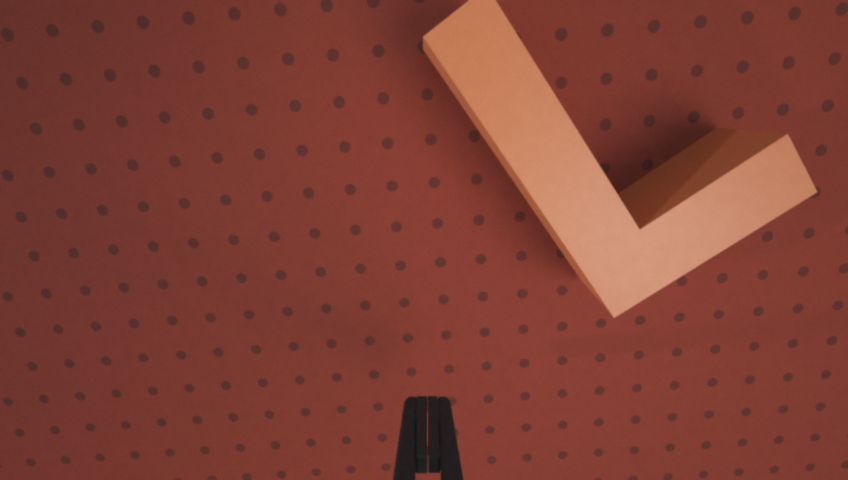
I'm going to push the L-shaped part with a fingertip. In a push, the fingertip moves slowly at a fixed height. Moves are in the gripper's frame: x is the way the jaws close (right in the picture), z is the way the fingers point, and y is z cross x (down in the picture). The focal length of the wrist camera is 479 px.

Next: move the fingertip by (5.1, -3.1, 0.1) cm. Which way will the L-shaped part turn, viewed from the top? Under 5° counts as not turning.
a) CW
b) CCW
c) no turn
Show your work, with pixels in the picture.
The push goes from (427, 402) to (649, 283).
In the picture, it goes mostly right.
The center of mass is at (592, 173). Projected to the push's height, it's at (602, 177).
The push's line passes below the center of mass.
Pushing right, below the center of mass, turns it counterclockwise.
Answer: b
